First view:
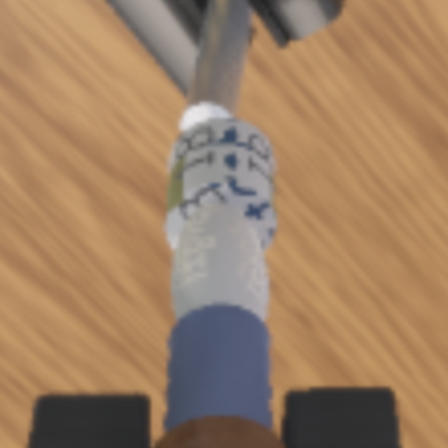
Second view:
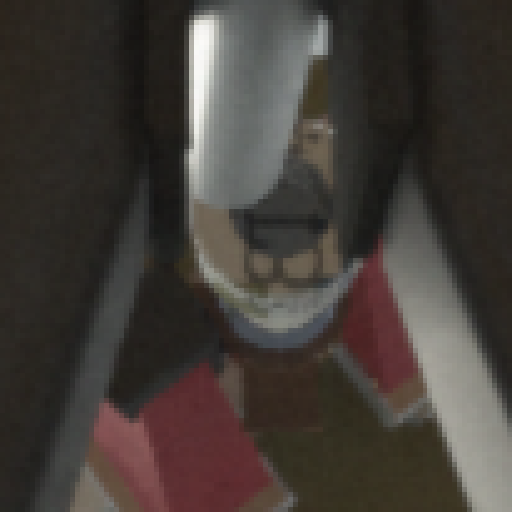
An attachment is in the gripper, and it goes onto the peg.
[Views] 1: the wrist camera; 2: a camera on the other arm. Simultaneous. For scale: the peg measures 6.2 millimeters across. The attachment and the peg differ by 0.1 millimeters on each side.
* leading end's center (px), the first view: [222, 158]
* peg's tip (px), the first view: [207, 126]
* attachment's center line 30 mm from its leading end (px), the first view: [219, 351]
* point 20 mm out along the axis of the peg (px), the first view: [187, 232]
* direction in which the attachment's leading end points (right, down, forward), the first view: [-0.10, -0.46, 0.88]
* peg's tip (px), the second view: [229, 155]
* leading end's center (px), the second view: [281, 205]
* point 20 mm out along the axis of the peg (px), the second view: [216, 233]
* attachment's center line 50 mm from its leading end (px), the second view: [278, 301]
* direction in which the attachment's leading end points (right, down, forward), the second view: [0.02, -0.28, -0.96]
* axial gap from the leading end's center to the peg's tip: 10.0 mm
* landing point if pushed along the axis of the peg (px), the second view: [292, 164]
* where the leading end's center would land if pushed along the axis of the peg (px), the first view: [230, 109]
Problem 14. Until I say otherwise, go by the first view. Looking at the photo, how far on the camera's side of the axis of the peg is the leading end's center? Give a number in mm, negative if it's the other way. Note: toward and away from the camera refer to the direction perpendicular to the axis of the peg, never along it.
+2.9
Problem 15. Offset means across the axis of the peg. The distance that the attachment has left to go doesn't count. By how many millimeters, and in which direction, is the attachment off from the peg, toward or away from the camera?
2.9 mm toward the camera
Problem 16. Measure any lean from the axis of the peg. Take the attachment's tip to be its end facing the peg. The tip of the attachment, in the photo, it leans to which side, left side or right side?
left
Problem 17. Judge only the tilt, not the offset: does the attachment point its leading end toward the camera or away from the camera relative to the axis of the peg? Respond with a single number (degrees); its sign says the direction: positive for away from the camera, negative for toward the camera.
-1
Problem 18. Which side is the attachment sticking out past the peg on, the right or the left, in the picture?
right
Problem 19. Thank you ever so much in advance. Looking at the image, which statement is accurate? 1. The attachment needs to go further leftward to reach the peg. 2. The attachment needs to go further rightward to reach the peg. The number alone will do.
1
